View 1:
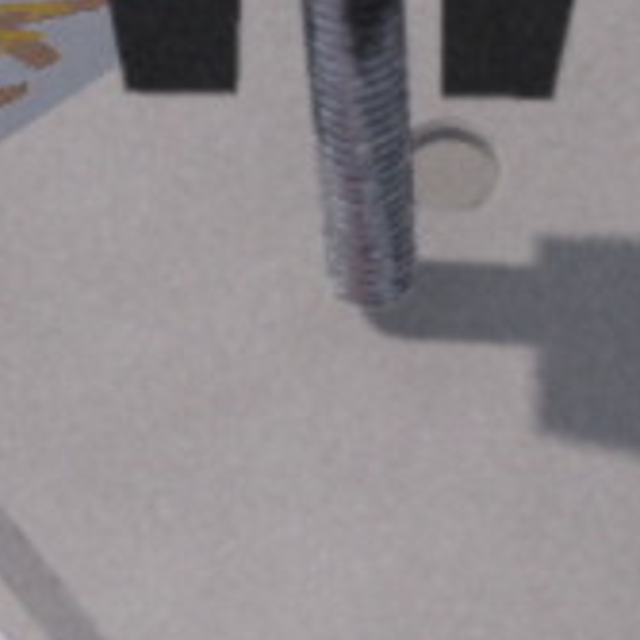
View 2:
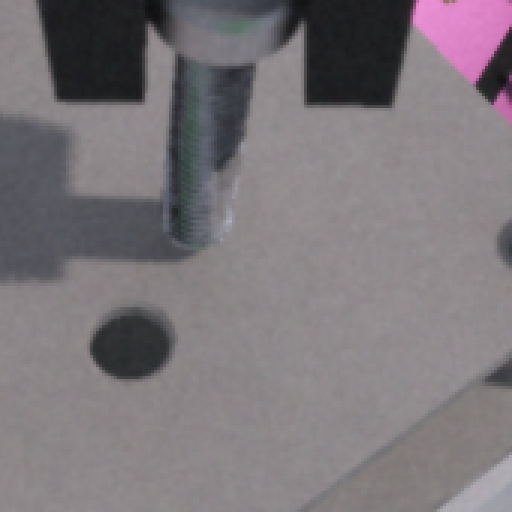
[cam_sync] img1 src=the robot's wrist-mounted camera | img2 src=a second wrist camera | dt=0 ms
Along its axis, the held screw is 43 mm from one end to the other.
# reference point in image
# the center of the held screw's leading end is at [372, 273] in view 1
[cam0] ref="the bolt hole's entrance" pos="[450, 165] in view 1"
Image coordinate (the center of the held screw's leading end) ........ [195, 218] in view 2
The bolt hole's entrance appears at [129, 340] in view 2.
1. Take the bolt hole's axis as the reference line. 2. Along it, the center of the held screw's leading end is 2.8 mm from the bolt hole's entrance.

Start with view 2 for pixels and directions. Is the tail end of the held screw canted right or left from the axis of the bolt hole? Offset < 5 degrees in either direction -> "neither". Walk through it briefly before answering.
Tip at [195, 218]
30 mm back along its center line: [217, 48]
If it were straight, that would be at [193, 23]
The difference has a component of 22.3 px right
At about 14.2 px/mm, that's 22.3 / 14.2 = 1.6 mm
Its tail end leans asin(1.6 / 30) = 3° that way, so its tip points left
So: neither

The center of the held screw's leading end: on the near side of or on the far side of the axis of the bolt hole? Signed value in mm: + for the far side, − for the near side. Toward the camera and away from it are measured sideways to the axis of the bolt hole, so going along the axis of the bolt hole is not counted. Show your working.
View 2: tip at [195, 218], bolt hole at [129, 340]
View 1: tip at [372, 273], bolt hole at [450, 165]
Let g be the gap along the axis, d the offset away from view 2's camera, and s the offset to the right in view 2
s ≈ 5.7 mm
In view 2 it looks 9.6 mm out along the axis: 0.42 g + 0.91 d - 0.03 s = 9.6
In view 1 it looks -7.2 mm out along the axis: 0.51 g - 0.85 d - 0.1 s = -7.2
Solving: g = 2.8 mm, d = 9.5 mm
So: +9.5

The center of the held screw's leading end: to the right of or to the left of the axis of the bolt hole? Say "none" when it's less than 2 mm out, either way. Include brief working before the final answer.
Tip at [195, 218], bolt hole at [129, 340]
Gap along the axis ≈ 2.8 mm
Pushed straight in, it lands at [195, 234]
Its miss has a component of 69.4 px right
Scale that way ≈ 12.26 px/mm
Offset = 69.4 / 12.26 = 5.7 mm
So: right

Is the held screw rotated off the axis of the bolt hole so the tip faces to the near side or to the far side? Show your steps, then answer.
If it were straight, the held screw would be seen about 27° from end-on
It's seen about 24° from end-on
Its tail end leans 27 - 24 = 3° to the near side, so its tip points to the far side
So: far side
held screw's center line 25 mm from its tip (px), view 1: [355, 35]
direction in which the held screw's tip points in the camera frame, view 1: [0.04, 0.53, 0.85]
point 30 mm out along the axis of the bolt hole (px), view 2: [117, 161]
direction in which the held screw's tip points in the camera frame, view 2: [-0.07, 0.38, 0.92]
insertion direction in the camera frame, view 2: [-0.02, 0.44, 0.90]
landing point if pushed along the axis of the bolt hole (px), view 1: [371, 294]

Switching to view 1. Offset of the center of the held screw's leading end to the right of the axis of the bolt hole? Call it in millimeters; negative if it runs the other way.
-4.7

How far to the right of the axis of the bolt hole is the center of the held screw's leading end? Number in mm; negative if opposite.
-4.7

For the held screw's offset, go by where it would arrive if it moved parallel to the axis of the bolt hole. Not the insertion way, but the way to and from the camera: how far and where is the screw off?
9.9 mm too close to the camera

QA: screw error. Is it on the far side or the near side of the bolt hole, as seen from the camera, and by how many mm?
Near side, 9.9 mm
